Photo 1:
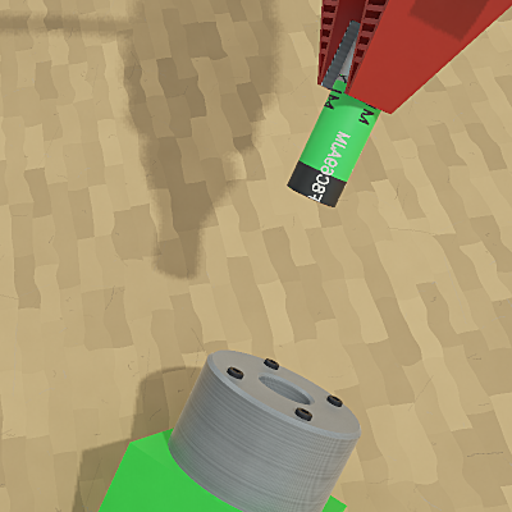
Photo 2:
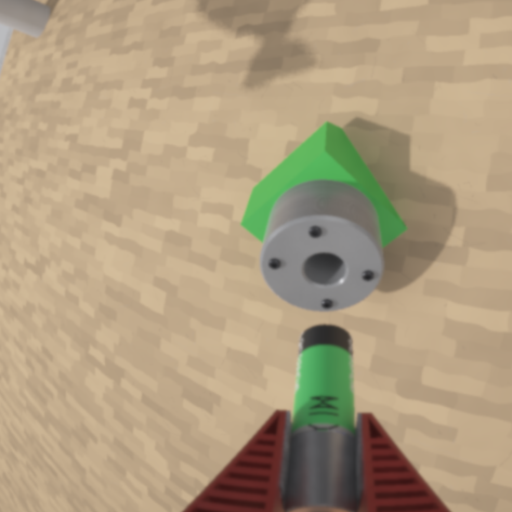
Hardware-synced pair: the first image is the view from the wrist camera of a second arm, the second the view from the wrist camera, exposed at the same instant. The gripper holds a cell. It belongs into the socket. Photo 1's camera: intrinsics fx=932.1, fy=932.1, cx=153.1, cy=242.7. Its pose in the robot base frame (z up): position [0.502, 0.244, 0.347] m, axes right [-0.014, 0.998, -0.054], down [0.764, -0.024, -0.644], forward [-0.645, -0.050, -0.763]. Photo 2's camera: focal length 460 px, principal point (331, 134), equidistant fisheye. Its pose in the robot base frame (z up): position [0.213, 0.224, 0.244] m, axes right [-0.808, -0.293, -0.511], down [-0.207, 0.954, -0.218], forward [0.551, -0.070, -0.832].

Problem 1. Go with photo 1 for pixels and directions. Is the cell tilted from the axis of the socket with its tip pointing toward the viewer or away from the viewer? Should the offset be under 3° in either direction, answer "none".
none
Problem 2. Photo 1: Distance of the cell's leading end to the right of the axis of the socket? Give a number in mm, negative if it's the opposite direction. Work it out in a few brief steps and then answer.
Tip at (310, 197), socket at (285, 388)
Gap along the axis ≈ 67.7 mm
Pushed straight in, it lands at (229, 367)
Its miss has a component of 59.8 px to the left
Scale that way ≈ 2.79 px/mm
Offset = 59.8 / 2.79 = 21.4 mm
=> -21.4
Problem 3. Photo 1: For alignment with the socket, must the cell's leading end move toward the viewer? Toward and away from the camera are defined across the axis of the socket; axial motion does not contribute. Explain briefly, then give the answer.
Photo 1: tip at (310, 197), socket at (285, 388)
Photo 2: tip at (326, 341), socket at (324, 270)
Let g be the gap along the axis, d the offset away from photo 1's camera, and s the offset to the right in photo 1
s ≈ -21.4 mm
In photo 1 it looks 62.8 mm out along the axis: 0.97 g + 0.26 d + 0.01 s = 62.8
In photo 2 it looks 1.5 mm across the axis (right is positive): 0.89 d - 0.46 s = 1.5
Solving: g = 67.5 mm, d = -9.4 mm
=> no
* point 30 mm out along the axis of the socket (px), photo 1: (321, 315)
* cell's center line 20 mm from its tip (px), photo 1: (335, 144)
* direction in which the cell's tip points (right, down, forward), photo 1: [-0.40, 0.90, 0.18]
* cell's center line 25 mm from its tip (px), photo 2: (324, 399)
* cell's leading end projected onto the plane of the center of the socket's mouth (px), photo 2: (329, 231)
